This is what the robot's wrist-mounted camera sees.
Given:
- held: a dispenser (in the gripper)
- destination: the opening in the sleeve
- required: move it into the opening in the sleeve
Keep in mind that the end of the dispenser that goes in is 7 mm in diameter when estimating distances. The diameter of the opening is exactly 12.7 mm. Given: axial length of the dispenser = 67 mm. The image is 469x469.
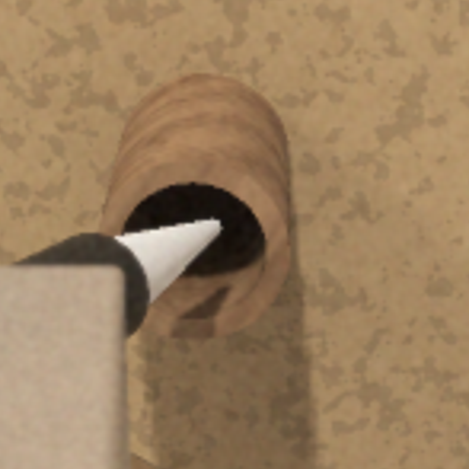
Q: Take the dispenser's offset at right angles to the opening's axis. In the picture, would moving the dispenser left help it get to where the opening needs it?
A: Yes

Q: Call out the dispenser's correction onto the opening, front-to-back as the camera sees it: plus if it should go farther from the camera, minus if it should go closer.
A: +2.6 mm

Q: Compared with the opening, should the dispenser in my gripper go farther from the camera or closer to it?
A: It should go farther from the camera.

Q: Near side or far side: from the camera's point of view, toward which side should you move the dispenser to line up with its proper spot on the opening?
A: Far side

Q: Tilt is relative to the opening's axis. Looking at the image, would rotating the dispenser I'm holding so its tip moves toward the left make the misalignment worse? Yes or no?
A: No

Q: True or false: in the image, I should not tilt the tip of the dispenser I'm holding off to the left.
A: False

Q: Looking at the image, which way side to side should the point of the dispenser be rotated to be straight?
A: Left

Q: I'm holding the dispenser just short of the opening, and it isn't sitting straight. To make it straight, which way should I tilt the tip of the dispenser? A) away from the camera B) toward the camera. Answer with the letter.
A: B

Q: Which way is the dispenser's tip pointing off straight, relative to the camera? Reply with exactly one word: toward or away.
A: away
